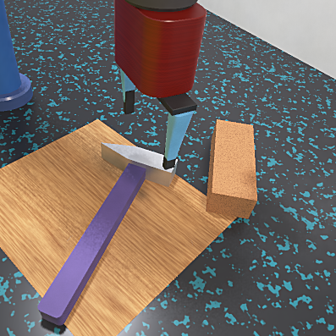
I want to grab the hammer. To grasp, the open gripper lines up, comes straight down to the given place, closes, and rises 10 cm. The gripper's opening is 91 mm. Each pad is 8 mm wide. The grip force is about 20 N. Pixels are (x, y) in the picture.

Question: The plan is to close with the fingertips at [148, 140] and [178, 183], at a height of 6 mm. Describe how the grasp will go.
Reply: It slips out as the fingers close.
